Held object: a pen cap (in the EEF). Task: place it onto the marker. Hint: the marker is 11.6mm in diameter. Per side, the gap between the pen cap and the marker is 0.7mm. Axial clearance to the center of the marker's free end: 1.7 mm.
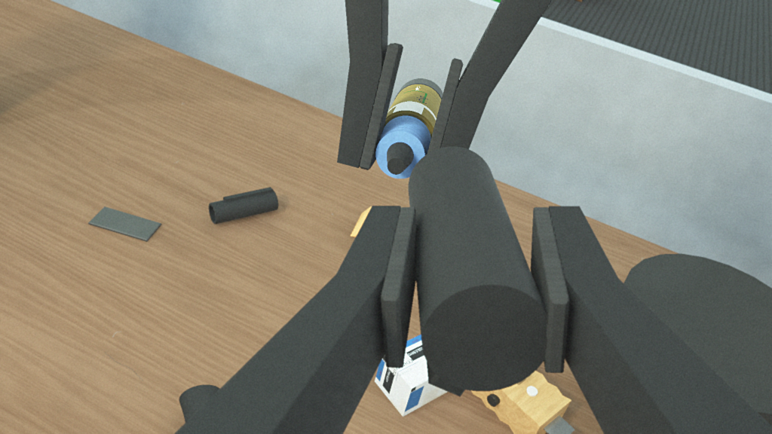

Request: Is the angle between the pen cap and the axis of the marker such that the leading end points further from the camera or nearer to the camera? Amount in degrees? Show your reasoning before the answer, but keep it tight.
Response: Leading end at (450, 186)
50 mm back along its center line: (486, 337)
If it were straight, that would be at (436, 308)
The difference has a component of 18.5 px further from the camera
At about 6.84 px/mm, that's 18.5 / 6.84 = 2.7 mm
Its rear end leans asin(2.7 / 50) = 3° that way, so its leading end points nearer to the camera
Answer: Nearer, 3°
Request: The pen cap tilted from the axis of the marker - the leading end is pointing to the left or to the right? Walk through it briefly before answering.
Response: Leading end at (450, 186)
50 mm back along its center line: (486, 337)
If it were straight, that would be at (436, 308)
The difference has a component of 56.2 px to the right
At about 7.81 px/mm, that's 56.2 / 7.81 = 7.2 mm
Its rear end leans asin(7.2 / 50) = 8° that way, so its leading end points to the left
Answer: Left
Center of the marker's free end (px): (395, 166)
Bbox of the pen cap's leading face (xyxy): [408, 146, 492, 223]
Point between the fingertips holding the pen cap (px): (473, 237)
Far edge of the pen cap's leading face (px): (440, 223)
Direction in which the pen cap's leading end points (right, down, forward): [-0.01, -0.43, 0.90]
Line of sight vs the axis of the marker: 18°
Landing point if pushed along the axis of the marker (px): (450, 183)
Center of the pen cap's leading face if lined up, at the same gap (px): (394, 168)
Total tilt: 9°
